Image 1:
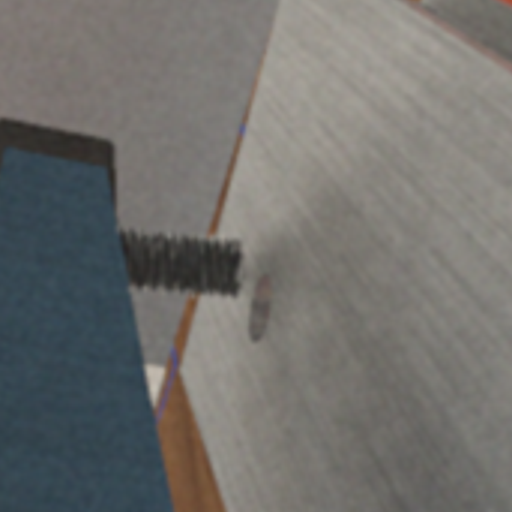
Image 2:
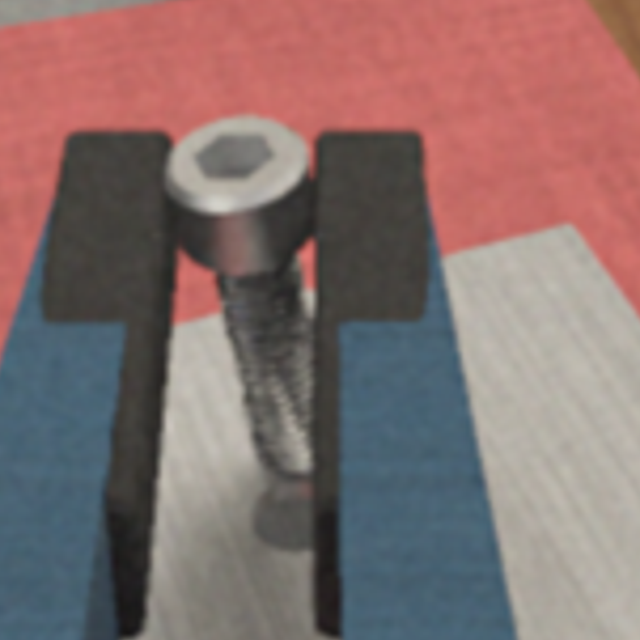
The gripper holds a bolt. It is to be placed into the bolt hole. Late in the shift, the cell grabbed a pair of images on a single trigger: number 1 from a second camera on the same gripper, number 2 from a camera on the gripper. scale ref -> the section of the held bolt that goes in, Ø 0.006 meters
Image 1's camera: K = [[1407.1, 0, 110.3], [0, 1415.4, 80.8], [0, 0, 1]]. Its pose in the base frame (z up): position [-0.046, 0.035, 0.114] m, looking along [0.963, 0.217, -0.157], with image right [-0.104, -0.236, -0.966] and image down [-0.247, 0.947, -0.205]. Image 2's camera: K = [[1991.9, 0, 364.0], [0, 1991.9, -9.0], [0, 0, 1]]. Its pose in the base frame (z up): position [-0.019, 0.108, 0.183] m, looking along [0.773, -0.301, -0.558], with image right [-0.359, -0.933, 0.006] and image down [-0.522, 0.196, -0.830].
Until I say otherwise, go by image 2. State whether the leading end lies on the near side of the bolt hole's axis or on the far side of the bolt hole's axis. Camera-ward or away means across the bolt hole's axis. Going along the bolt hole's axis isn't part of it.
far side
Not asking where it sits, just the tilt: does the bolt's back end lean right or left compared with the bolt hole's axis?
left
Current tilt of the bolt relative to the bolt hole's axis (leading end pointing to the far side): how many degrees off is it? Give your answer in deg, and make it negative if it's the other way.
-1
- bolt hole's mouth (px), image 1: [259, 308]
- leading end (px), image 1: [239, 269]
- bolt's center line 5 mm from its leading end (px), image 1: [185, 264]
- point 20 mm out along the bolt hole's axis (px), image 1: [43, 267]
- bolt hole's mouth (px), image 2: [296, 516]
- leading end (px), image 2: [294, 446]
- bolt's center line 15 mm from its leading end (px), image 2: [261, 287]
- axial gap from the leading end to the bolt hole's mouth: 1.4 mm
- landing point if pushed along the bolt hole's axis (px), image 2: [295, 460]
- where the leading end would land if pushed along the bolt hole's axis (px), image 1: [253, 271]
